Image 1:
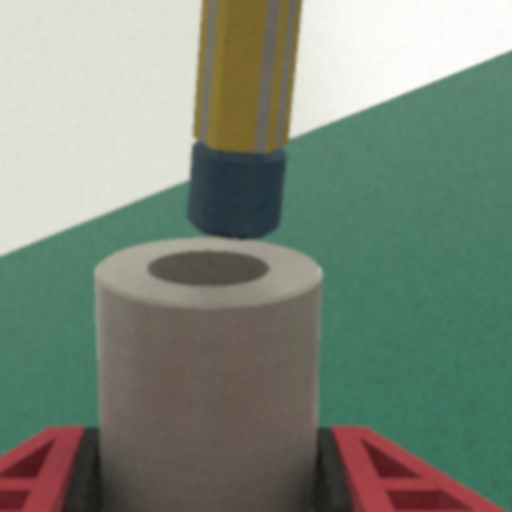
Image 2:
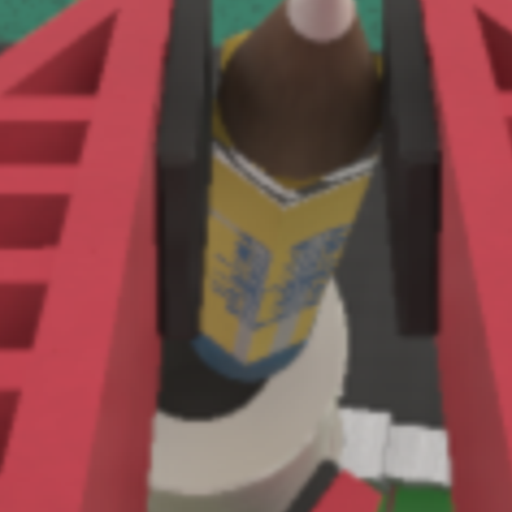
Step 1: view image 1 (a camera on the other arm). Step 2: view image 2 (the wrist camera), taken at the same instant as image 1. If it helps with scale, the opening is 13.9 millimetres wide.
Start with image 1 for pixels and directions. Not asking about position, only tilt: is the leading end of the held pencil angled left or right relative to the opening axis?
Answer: left
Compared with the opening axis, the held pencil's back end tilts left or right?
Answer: right
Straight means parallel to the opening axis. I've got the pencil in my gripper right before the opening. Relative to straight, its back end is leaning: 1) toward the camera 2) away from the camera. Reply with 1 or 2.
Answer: 1
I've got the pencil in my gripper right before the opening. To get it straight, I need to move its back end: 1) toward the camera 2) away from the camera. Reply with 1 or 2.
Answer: 2
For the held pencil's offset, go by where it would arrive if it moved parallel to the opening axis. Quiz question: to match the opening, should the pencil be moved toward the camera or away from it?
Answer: Toward it
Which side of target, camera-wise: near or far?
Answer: Far.
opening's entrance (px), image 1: [208, 267]
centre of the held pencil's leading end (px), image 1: [232, 227]
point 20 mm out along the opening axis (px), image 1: [208, 88]
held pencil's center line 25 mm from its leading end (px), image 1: [251, 4]
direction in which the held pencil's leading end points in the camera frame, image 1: [-0.07, 0.93, 0.36]
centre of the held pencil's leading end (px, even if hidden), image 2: [249, 317]
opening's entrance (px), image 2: [199, 340]
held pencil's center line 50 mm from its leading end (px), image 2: [277, 197]
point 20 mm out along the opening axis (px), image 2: [197, 279]
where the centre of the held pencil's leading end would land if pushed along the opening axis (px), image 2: [248, 328]
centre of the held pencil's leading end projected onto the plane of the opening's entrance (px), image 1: [232, 258]
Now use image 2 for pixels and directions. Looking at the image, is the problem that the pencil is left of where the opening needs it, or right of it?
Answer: It's right of it.
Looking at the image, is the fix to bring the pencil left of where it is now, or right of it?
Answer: The fix is to bring it left.
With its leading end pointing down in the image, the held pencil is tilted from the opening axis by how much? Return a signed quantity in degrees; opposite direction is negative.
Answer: -5.1
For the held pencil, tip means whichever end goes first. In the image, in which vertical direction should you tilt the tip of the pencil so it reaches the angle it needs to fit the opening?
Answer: Down
